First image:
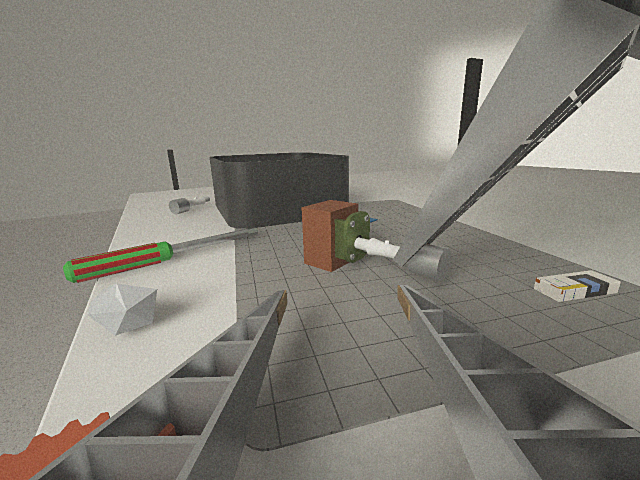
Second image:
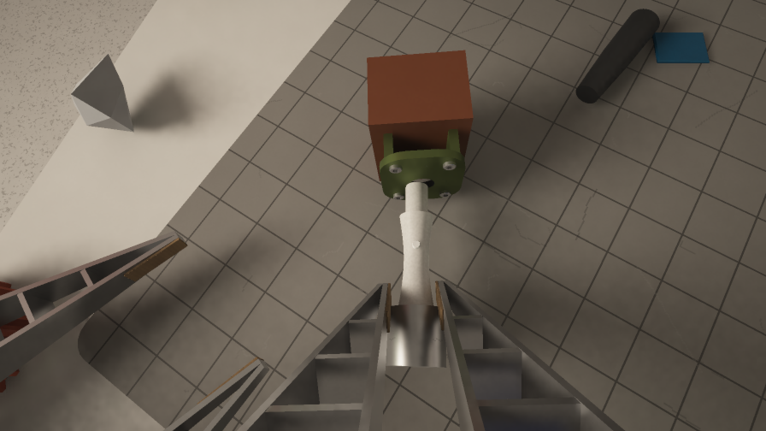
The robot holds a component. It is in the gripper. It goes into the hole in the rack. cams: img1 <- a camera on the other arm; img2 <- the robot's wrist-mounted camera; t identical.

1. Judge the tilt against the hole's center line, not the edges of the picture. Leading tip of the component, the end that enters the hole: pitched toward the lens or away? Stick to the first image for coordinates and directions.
Away
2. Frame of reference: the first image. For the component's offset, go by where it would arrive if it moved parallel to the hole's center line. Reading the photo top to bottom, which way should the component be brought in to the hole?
Toward the top
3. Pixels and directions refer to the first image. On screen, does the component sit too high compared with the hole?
No
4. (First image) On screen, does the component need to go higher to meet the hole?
Yes
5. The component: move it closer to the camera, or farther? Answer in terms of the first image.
Farther
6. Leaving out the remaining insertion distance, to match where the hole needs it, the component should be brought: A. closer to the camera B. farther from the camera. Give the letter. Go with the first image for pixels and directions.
B
